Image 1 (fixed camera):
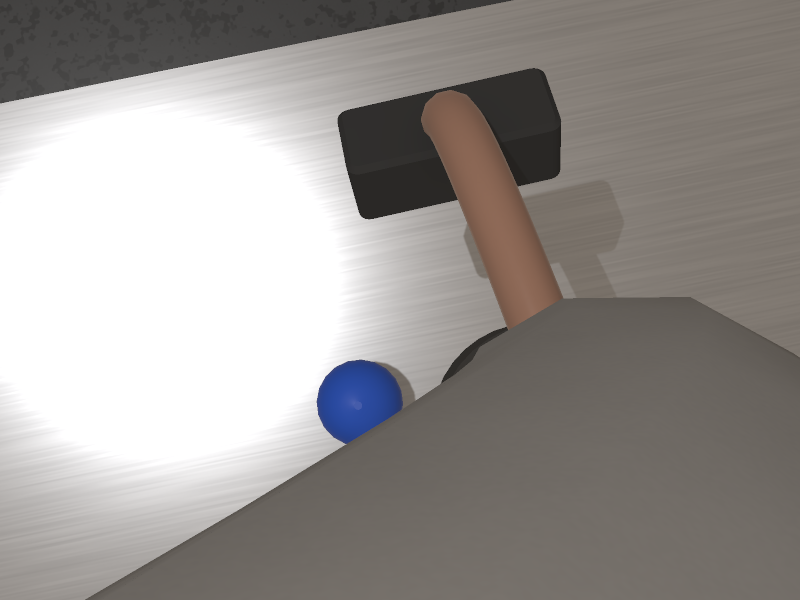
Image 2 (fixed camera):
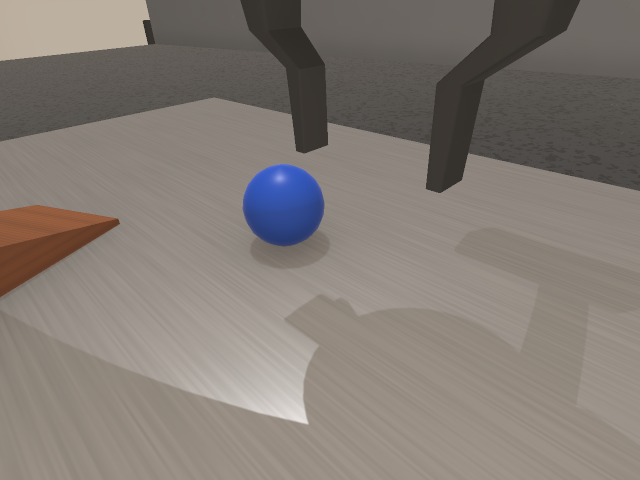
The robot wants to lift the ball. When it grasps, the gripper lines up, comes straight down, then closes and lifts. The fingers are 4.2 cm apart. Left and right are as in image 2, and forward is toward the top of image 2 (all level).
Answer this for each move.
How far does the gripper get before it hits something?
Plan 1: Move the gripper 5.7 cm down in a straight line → About 5.3 cm
